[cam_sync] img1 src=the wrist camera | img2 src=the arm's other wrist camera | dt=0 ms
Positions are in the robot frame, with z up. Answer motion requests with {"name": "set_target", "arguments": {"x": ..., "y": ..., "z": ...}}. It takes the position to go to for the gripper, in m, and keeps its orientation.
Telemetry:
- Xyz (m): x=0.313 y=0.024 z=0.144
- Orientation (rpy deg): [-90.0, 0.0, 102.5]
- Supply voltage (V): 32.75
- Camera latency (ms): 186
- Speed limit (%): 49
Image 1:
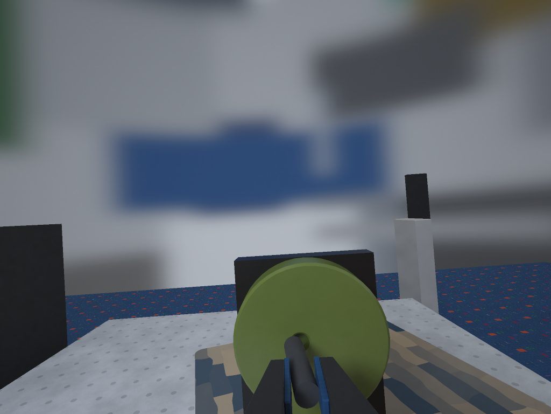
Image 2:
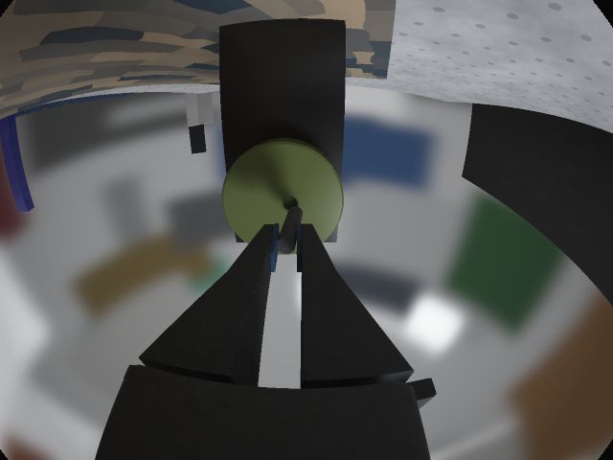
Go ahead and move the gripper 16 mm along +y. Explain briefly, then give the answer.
Now at x=0.313 y=0.024 z=0.144
Move by x=0.000 y=0.016 z=0.000
x: 0.313 + 0.000 = 0.313
y: 0.024 + 0.016 = 0.040
z: 0.144 + 0.000 = 0.144
So: {"name": "set_target", "arguments": {"x": 0.313, "y": 0.040, "z": 0.144}}
